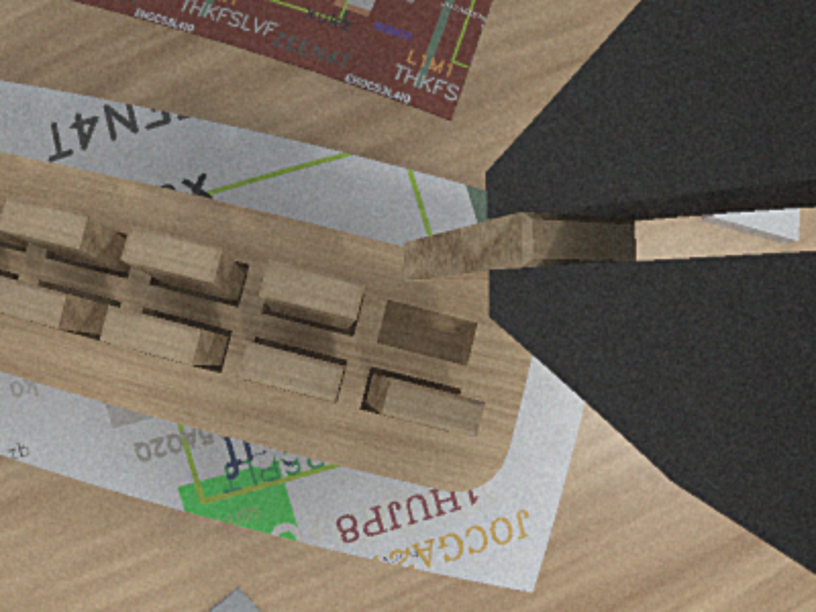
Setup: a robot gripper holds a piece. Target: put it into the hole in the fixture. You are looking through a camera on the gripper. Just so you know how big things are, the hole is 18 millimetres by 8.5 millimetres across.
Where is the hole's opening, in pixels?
[427, 332]
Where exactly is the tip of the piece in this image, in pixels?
[448, 262]
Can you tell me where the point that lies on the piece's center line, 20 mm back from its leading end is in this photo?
[513, 252]
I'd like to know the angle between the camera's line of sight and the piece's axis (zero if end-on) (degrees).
24.5°
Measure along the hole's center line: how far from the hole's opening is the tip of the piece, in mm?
Hard to tell when looking along the axis: roughly 22 to 37 mm. A look from the side would help.
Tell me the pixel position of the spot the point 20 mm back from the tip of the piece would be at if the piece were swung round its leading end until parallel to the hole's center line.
[477, 241]
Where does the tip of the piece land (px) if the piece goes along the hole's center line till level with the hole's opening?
[421, 283]
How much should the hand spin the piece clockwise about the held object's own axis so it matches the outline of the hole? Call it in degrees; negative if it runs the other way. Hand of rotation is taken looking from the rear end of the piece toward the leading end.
15.6
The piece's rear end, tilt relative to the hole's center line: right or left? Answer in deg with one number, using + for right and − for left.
13.9
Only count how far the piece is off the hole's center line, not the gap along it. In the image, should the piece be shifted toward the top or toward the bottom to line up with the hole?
Toward the bottom
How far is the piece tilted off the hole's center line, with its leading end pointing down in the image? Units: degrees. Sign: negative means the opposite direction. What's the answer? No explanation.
-3.4
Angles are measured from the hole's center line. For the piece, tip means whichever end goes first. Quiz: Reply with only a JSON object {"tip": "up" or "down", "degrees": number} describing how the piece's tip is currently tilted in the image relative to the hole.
{"tip": "up", "degrees": 3.4}
